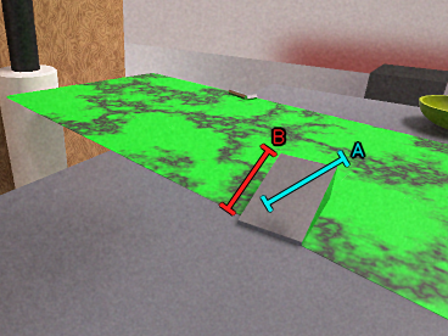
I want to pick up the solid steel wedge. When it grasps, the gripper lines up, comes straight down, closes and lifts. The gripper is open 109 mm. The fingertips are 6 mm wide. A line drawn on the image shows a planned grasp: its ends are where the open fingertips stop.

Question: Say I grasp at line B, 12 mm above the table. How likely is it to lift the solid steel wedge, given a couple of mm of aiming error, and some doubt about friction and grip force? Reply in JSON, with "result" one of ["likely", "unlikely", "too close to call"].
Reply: {"result": "unlikely"}
